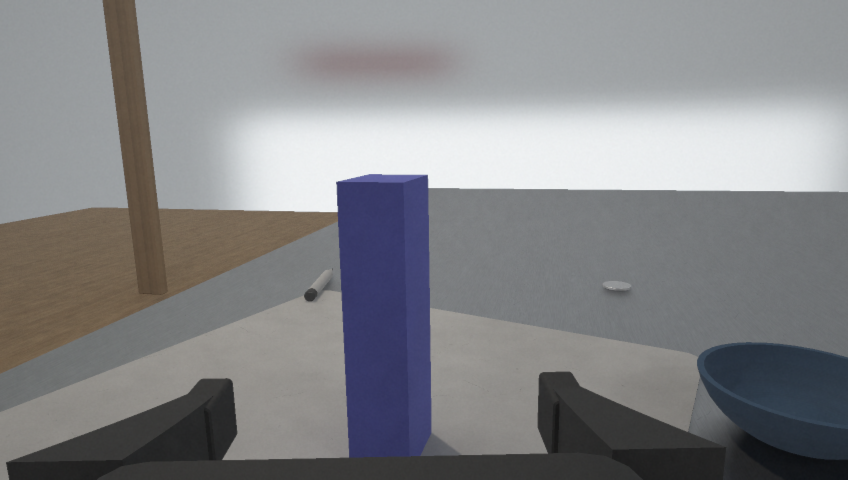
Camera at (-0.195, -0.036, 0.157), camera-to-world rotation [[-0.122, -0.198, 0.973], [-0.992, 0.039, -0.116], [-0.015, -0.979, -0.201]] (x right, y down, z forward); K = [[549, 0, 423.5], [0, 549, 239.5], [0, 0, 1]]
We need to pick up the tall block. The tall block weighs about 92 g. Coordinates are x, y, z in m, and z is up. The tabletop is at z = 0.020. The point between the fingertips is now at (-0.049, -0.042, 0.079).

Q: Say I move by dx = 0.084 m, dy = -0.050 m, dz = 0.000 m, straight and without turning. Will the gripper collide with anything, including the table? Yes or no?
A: Yes
